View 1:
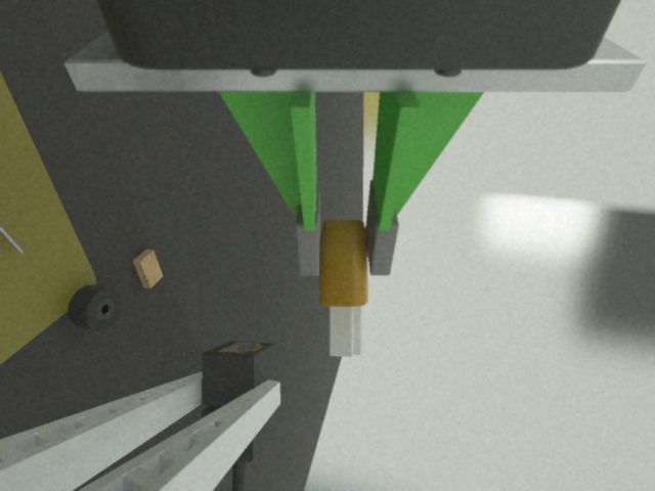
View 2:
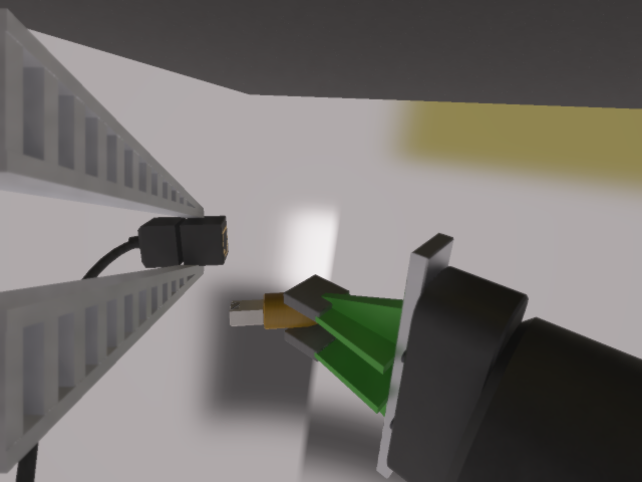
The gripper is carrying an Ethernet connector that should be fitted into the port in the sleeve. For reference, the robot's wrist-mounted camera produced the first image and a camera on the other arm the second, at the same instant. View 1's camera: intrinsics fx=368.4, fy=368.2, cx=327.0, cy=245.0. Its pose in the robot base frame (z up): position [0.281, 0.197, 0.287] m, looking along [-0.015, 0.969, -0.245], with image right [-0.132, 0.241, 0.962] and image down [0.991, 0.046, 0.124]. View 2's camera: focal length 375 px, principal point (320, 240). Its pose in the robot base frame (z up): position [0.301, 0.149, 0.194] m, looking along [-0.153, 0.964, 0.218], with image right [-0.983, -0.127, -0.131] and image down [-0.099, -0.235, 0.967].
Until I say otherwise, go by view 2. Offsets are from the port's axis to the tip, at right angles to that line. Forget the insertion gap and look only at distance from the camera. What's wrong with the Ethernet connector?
Too far from the camera.

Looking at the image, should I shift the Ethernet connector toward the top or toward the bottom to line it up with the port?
Shift it toward the top of the image.
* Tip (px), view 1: (344, 352)
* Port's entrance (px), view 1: (240, 347)
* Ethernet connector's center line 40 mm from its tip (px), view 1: (344, 224)
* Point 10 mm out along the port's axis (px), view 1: (240, 317)
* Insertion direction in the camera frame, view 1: [0.00, 1.00, -0.05]
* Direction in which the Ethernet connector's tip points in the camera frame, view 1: [0.00, 1.00, -0.05]
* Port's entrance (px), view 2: (225, 239)
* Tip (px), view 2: (230, 312)
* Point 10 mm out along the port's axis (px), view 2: (248, 238)
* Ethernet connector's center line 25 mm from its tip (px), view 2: (285, 309)
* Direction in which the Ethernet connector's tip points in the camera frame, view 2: [-0.99, 0.03, -0.12]
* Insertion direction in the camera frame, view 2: [-0.99, 0.03, -0.12]
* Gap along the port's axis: 0.1 mm
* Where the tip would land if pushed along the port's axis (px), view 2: (230, 312)
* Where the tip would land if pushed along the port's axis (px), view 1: (344, 352)
